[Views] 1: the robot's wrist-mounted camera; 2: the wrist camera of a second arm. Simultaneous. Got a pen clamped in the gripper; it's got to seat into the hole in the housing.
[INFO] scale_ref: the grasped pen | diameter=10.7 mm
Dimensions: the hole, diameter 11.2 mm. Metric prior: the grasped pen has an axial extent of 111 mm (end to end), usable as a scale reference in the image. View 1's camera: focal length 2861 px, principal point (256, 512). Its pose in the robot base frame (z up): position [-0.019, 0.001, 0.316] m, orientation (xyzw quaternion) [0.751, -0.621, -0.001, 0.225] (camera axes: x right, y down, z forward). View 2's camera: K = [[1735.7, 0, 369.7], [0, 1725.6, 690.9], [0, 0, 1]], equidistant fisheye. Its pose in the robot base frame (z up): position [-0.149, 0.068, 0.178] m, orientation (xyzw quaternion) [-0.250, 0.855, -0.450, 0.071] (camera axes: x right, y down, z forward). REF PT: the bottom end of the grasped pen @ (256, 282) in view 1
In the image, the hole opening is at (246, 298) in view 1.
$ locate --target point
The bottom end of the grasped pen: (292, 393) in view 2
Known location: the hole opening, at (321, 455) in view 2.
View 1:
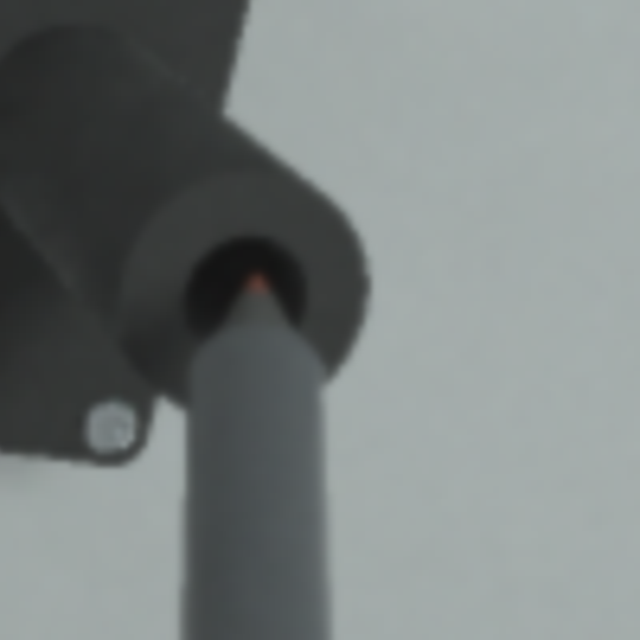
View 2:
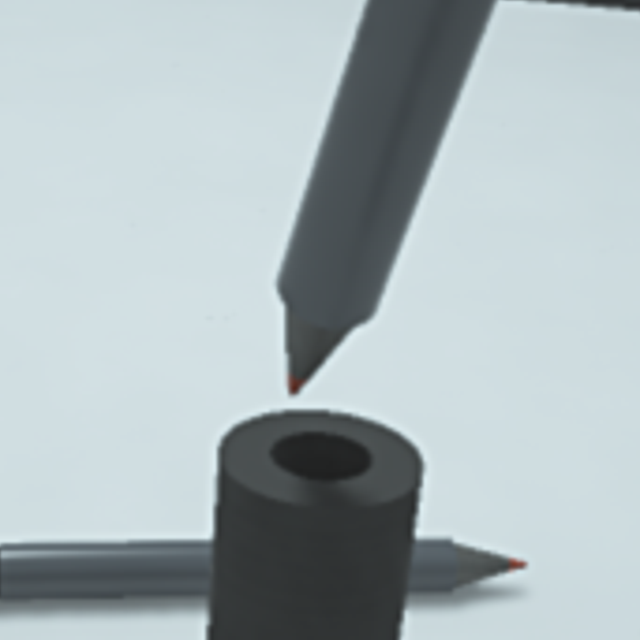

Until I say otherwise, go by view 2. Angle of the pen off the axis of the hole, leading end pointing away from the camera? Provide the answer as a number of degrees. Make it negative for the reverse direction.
+19
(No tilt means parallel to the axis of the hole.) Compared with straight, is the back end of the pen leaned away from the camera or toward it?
Toward the camera
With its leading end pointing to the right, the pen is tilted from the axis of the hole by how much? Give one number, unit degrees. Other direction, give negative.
-10
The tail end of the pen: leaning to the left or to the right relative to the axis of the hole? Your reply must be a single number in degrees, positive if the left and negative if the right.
-10
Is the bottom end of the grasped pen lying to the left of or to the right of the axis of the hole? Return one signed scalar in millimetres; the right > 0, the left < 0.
-3.8
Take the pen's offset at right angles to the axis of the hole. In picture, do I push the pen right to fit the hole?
Yes
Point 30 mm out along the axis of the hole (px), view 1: (353, 404)
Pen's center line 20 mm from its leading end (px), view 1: (256, 414)
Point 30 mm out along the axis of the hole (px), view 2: (348, 197)
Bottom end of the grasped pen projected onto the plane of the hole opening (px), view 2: (286, 453)
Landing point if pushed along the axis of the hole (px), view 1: (232, 259)
